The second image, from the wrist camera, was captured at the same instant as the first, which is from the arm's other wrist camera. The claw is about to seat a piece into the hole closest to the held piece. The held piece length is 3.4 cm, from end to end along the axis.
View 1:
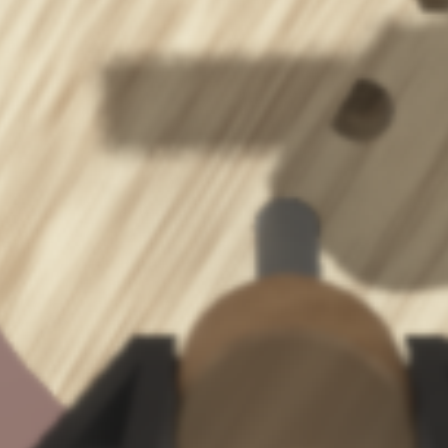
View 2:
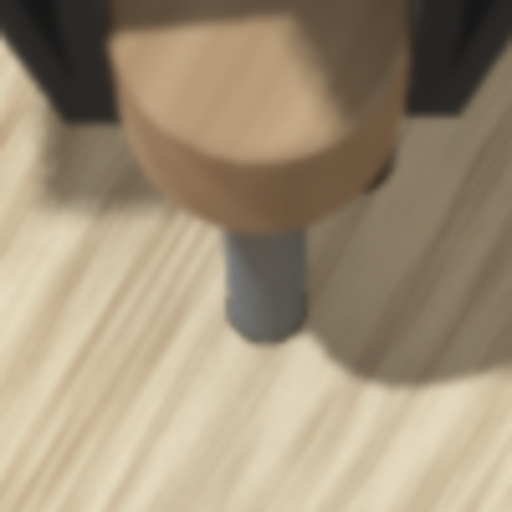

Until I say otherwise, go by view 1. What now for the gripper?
It's lined up and straight, so slide it straight in.
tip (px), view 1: (286, 227)
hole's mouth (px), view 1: (287, 228)
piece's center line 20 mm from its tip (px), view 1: (290, 340)
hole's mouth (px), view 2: (266, 305)
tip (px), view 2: (266, 302)
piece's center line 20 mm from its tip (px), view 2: (263, 148)
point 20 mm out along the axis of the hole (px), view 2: (264, 152)
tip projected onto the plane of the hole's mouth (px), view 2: (266, 303)
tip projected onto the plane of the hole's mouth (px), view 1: (286, 226)
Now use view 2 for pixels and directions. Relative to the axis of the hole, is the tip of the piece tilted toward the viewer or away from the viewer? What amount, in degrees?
0.0°
